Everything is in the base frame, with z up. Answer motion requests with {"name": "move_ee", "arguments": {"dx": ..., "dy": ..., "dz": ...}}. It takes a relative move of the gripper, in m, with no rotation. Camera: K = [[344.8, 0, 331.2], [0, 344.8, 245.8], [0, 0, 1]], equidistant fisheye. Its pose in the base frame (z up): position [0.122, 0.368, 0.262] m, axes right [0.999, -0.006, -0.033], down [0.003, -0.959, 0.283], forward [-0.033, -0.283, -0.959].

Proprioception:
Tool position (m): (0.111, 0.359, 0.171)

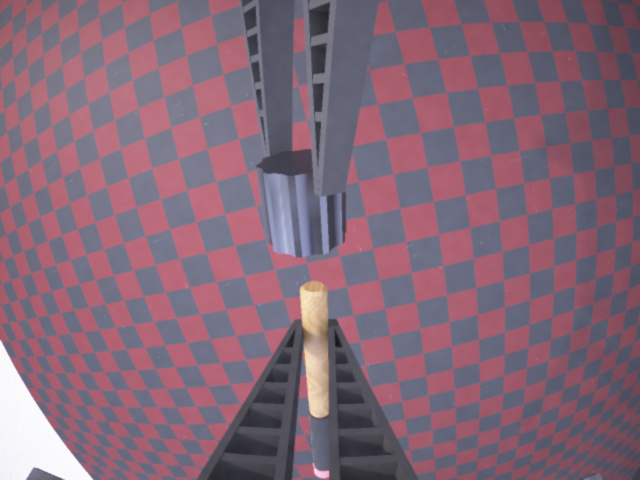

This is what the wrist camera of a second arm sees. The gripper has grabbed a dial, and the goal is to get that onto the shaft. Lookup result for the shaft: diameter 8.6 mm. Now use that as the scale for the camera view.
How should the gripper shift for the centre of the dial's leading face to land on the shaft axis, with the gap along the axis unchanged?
{"name": "move_ee", "arguments": {"dx": 0.001, "dy": 0.000, "dz": -0.001}}
